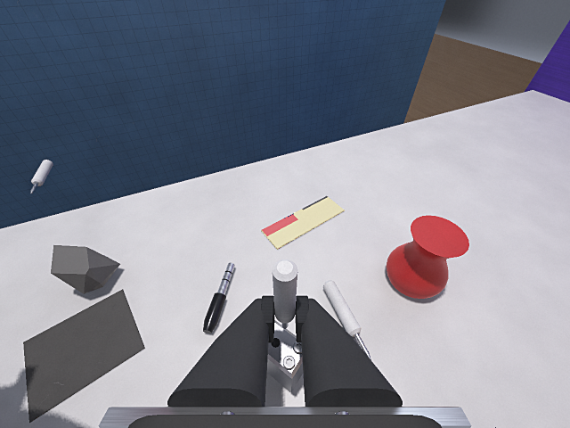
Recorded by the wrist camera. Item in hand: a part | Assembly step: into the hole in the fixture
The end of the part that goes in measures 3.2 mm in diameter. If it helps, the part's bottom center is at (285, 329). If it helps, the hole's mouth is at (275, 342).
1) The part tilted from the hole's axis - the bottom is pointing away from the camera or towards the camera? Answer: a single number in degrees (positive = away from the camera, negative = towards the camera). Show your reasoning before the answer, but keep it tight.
If it were straight, the part would be seen about 20° from end-on
It's seen about 21° from end-on
Its top leans 21 - 20 = 1° away from the camera, so its bottom points towards the camera
=> -1
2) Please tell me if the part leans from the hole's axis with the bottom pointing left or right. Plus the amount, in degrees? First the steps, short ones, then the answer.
Bottom at (285, 329)
50 mm back along its center line: (284, 283)
If it were straight, that would be at (285, 284)
The difference has a component of 0.0 px left
At about 2.33 px/mm, that's 0.0 / 2.33 = 0.0 mm
Its top leans asin(0.0 / 50) = 0° that way
=> 0 deg
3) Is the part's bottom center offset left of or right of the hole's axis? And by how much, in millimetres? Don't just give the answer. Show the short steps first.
Bottom at (285, 329), hole at (275, 342)
Gap along the axis ≈ 8.2 mm
Pushed straight in, it lands at (285, 334)
Its miss has a component of 9.7 px right
Scale that way ≈ 1.72 px/mm
Offset = 9.7 / 1.72 = 5.6 mm
=> right, 5.6 mm
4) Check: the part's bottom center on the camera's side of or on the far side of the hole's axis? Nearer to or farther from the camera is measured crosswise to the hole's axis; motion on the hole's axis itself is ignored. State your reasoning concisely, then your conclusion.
Bottom at (285, 329), hole at (275, 342)
Gap along the axis ≈ 8.2 mm
Pushed straight in, it lands at (285, 334)
Its miss has a component of 7.8 px away from the camera
Scale that way ≈ 1.8 px/mm
Offset = 7.8 / 1.8 = 4.3 mm
=> far side
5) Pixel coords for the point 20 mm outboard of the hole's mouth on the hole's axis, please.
(274, 329)
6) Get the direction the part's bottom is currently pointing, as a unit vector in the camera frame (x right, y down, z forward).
[0.00, 0.70, 0.71]
